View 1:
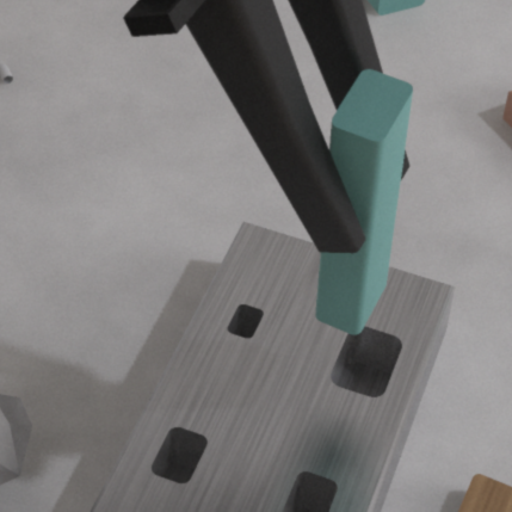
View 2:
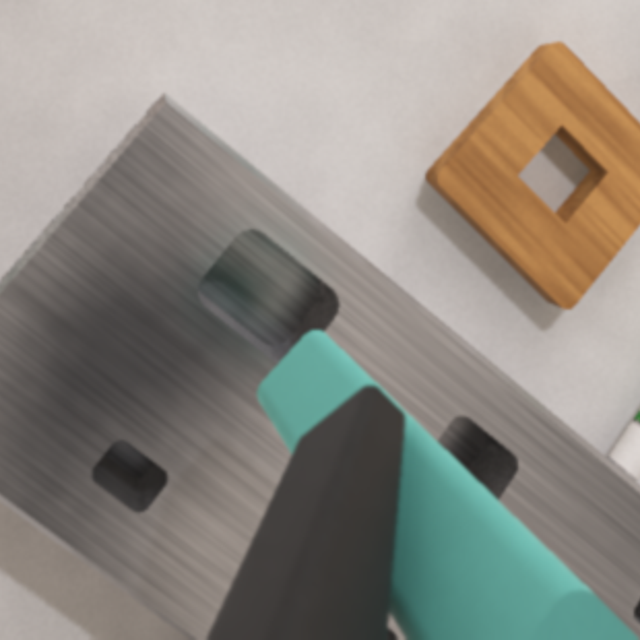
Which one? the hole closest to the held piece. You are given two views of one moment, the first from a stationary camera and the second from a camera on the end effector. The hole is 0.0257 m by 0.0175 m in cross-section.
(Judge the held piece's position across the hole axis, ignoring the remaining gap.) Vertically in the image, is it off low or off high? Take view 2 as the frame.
Low
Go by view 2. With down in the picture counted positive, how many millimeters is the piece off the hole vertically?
11 mm
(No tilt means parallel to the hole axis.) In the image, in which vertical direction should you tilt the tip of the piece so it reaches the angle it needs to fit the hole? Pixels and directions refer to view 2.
Down
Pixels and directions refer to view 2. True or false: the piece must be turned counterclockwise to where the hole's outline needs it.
True
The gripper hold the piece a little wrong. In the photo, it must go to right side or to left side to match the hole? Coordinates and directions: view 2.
Left side
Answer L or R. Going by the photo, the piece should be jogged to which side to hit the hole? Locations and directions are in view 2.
L
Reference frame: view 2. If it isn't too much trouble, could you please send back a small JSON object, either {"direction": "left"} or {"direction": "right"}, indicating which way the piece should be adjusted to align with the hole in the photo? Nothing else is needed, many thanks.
{"direction": "left"}
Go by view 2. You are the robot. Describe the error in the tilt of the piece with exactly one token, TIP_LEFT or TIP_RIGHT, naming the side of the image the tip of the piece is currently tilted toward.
TIP_LEFT
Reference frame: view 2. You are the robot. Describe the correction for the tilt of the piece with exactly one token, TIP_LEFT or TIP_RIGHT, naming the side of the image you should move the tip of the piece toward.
TIP_RIGHT
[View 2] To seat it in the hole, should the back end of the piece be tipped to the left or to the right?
left
